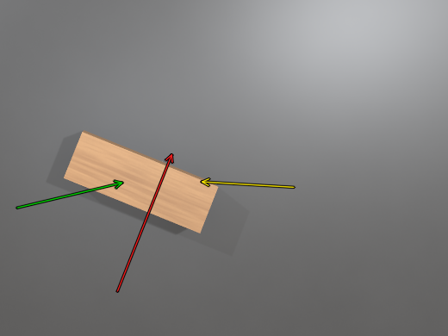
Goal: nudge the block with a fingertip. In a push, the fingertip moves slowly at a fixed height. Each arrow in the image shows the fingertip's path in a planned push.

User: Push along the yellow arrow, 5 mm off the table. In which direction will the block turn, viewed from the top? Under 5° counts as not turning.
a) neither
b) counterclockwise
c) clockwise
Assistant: a
